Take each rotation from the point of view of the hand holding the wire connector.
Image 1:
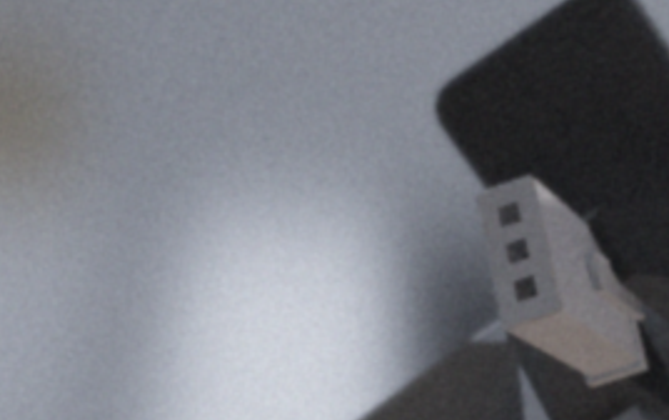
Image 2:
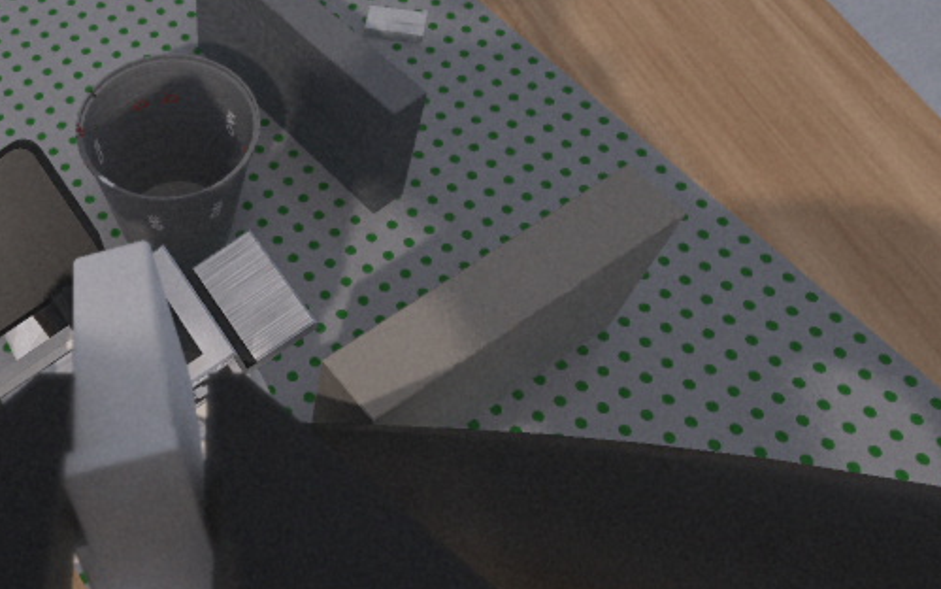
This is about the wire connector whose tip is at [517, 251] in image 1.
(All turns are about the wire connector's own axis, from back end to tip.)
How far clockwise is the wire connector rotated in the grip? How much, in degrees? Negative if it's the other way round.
-15

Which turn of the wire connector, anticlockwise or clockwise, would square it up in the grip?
clockwise

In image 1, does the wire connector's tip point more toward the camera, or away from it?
toward
